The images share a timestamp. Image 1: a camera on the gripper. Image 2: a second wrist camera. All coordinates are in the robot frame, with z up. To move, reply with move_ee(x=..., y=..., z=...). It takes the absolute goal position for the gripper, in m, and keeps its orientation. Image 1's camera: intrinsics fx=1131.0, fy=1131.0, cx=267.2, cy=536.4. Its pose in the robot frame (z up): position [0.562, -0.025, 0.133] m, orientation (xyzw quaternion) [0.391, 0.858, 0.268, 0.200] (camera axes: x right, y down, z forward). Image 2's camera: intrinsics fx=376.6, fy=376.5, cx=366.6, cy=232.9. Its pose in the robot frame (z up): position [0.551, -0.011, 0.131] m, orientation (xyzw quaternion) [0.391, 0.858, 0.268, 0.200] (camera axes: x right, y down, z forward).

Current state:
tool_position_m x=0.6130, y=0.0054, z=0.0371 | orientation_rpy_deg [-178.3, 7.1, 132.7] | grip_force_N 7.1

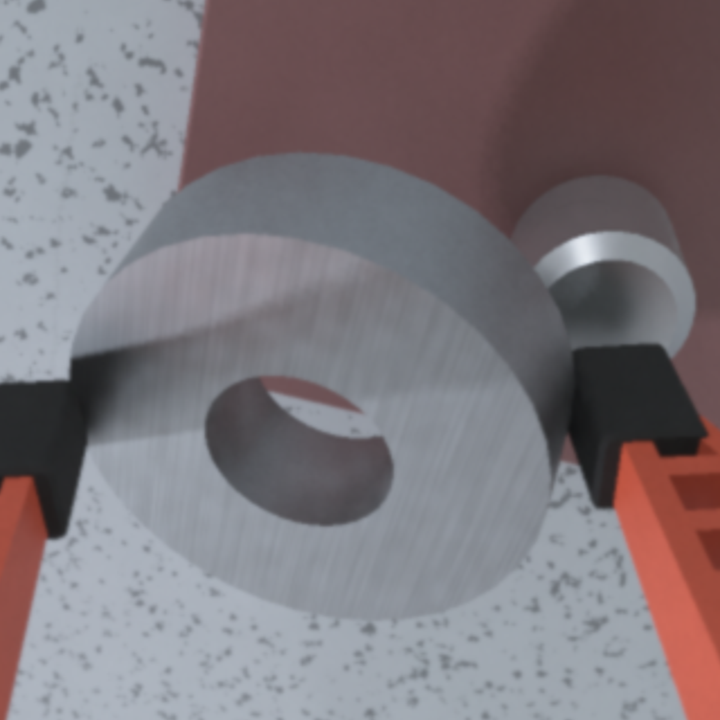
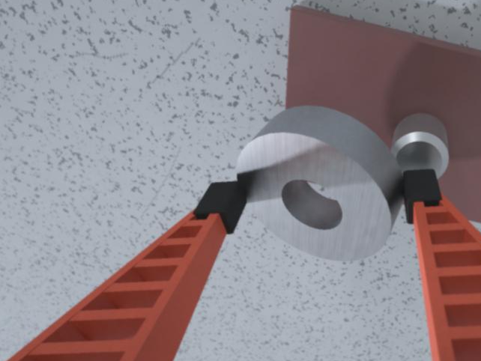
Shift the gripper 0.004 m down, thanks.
move_ee(x=0.6130, y=0.0054, z=0.0331)
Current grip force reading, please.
7.1 N
